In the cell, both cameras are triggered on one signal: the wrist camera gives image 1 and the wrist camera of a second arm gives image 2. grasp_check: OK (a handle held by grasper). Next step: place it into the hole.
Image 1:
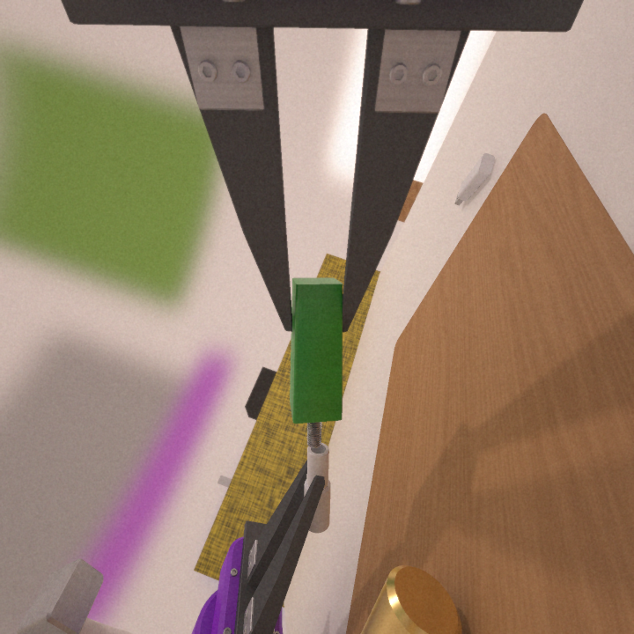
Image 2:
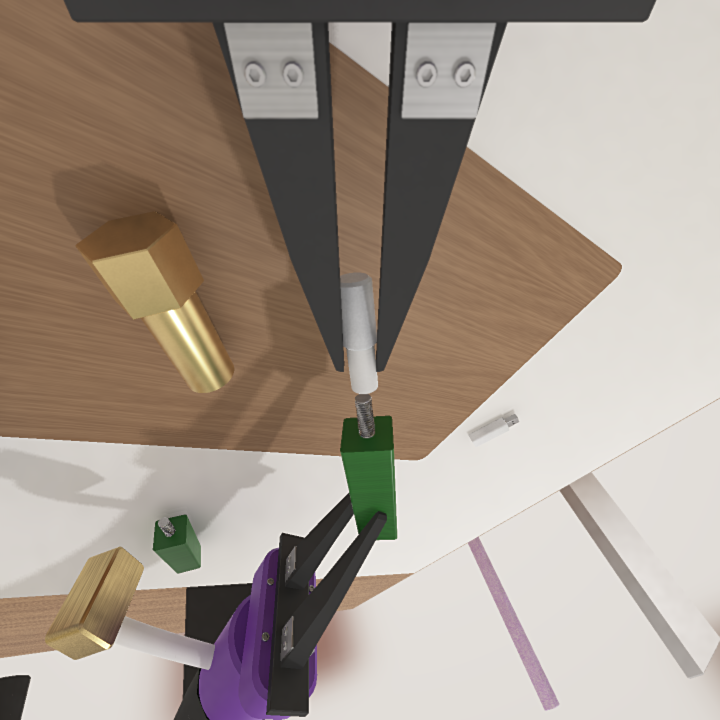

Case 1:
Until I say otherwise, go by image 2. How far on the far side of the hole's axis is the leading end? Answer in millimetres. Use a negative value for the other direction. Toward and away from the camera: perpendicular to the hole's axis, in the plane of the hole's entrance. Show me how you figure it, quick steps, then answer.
Image 2: leading end at (362, 397), hole at (364, 386)
Image 1: leading end at (314, 443), hole at (318, 448)
Let g be the gap along the axis, d the offset away from image 2's camera, and s the offset to the right in image 2
s ≈ -1.5 mm
In image 2 it looks 4.8 mm out along the axis: 0.83 g - 0.56 d = 4.8
In image 1 it looks -2.3 mm across the axis (right is positive): 1.0 d - 0.07 s = -2.3
Solving: g = 4.2 mm, d = -2.4 mm
So: -2.4
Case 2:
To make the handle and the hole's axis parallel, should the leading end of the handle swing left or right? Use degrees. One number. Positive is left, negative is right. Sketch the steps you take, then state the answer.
Leading end at (362, 397)
50 mm back along its center line: (372, 474)
If it were straight, that would be at (372, 474)
The difference has a component of 0.0 px left
At about 1.9 px/mm, that's 0.0 / 1.9 = 0.0 mm
Its rear end leans asin(0.0 / 50) = 0° that way
So: 0
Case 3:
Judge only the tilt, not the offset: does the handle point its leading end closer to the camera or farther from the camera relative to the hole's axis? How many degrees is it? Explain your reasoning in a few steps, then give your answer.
Leading end at (362, 397)
50 mm back along its center line: (372, 474)
If it were straight, that would be at (372, 474)
The difference has a component of 0.0 px closer to the camera
At about 1.46 px/mm, that's 0.0 / 1.46 = 0.0 mm
Its rear end leans asin(0.0 / 50) = 0° that way
So: 0°
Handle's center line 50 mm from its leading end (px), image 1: (315, 358)
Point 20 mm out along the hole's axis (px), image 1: (318, 416)
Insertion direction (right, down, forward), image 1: [-0.01, 0.97, 0.25]
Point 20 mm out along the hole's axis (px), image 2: (368, 420)
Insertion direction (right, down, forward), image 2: [-0.10, -0.86, -0.50]
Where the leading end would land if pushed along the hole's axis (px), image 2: (362, 390)
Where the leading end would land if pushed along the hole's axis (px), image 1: (314, 450)
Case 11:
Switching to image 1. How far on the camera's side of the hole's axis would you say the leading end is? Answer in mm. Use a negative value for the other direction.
1.6
